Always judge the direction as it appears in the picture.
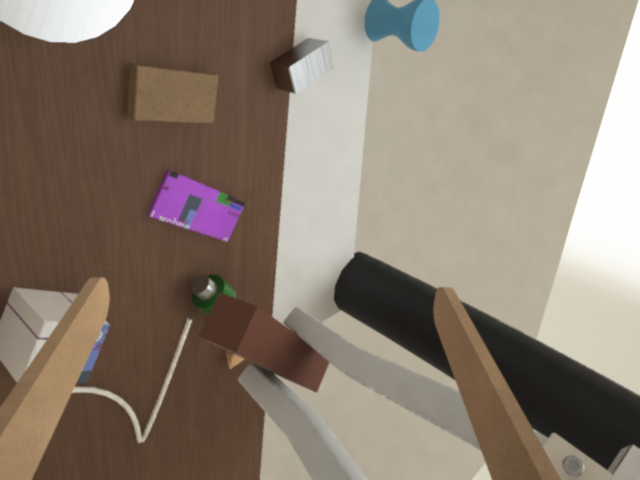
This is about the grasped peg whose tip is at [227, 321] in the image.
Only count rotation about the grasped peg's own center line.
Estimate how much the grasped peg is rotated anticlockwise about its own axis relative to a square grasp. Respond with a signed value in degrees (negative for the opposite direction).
17
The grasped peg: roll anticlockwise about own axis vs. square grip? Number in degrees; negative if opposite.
17
